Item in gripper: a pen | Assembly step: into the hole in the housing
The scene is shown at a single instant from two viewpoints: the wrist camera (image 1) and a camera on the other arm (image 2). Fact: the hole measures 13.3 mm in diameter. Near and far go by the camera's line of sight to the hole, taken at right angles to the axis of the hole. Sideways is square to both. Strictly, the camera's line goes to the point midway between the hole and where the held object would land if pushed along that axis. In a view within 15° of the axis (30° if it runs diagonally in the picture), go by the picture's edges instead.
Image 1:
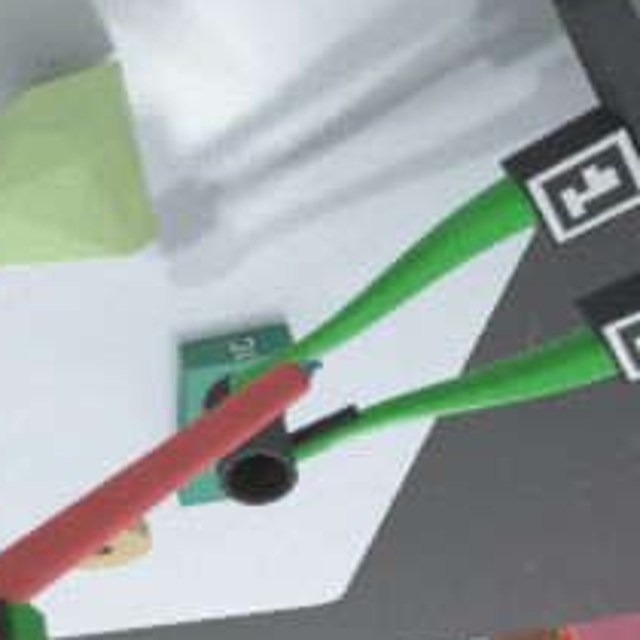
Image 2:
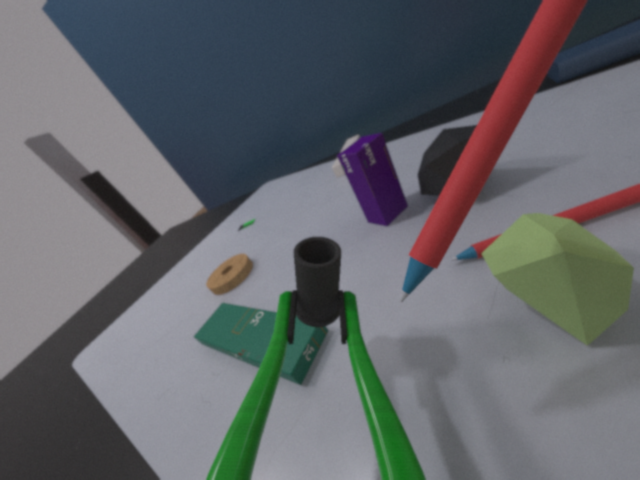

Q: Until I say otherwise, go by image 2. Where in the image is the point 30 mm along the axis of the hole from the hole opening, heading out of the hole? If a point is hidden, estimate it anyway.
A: (316, 169)
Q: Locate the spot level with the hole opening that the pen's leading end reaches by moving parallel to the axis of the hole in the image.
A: (398, 308)
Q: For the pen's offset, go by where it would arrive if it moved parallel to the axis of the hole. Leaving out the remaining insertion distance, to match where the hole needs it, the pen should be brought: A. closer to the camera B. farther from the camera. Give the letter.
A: B
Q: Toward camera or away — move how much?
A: 21 mm away from the camera.
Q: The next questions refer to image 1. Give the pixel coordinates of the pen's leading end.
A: (319, 359)
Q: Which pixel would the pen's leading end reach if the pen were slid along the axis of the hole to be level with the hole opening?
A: (317, 352)
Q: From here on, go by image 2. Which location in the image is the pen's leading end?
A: (400, 301)
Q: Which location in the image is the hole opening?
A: (317, 250)
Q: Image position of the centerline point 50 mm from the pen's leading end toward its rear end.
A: (498, 121)
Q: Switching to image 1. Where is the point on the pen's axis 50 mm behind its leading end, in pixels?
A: (183, 456)
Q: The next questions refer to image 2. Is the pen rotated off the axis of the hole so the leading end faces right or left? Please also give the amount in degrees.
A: left, 19.2°
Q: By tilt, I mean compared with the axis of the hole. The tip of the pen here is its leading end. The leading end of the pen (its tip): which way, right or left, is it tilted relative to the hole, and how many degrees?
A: Left, 19.2°
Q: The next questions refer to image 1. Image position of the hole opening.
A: (257, 478)
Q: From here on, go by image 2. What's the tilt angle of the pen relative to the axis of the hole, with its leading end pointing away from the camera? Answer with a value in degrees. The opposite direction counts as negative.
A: -29.7
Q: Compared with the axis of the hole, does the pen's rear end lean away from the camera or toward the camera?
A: away
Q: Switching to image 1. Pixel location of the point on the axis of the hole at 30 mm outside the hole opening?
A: (274, 570)
